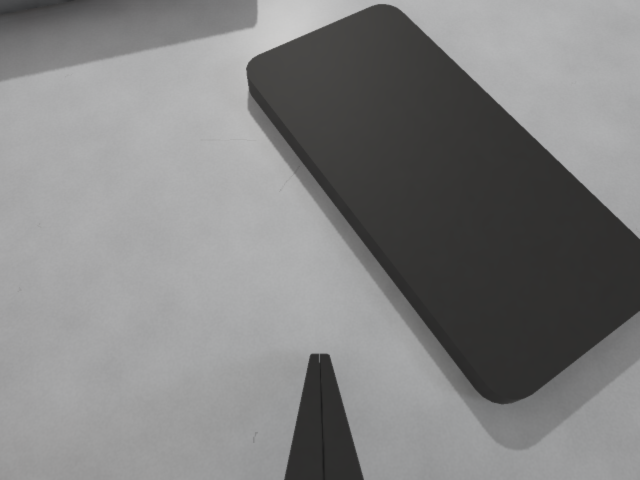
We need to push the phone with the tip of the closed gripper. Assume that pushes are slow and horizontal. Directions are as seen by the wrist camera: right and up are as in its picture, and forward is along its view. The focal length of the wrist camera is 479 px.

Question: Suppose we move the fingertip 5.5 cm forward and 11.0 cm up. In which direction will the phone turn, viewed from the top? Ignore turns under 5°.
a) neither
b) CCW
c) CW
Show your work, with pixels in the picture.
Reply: The push goes from (319, 358) to (319, 51).
In the picture, it goes mostly up.
The center of mass is at (432, 167).
The push's line passes left of the center of mass.
Pushing up, left of the center of mass, turns it clockwise.
Answer: c

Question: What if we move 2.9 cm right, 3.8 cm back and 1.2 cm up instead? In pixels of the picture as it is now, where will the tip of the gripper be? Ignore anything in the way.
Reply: (457, 346)

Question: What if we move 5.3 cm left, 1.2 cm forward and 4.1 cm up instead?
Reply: (150, 217)
